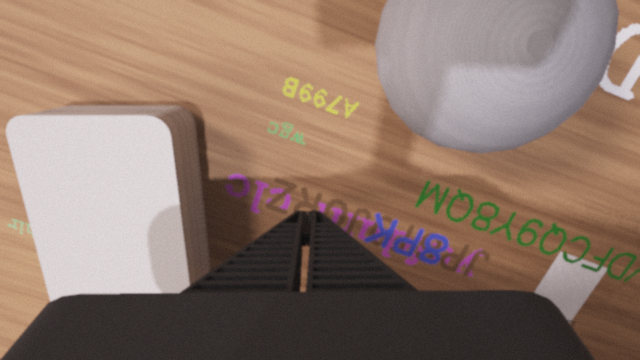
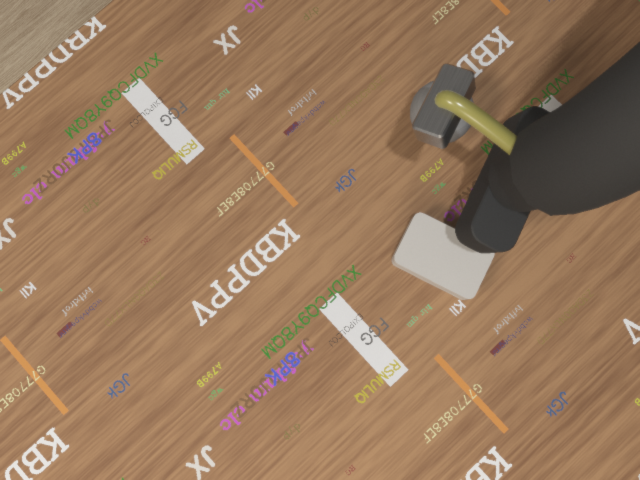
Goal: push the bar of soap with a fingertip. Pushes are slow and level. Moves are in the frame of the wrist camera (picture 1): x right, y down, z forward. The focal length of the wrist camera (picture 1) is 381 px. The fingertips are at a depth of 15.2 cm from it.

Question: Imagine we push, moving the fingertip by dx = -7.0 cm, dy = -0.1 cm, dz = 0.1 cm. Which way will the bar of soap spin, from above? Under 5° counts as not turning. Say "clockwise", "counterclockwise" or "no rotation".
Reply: no rotation

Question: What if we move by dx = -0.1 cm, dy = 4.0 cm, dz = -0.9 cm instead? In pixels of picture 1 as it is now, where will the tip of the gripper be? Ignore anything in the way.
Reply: (305, 324)
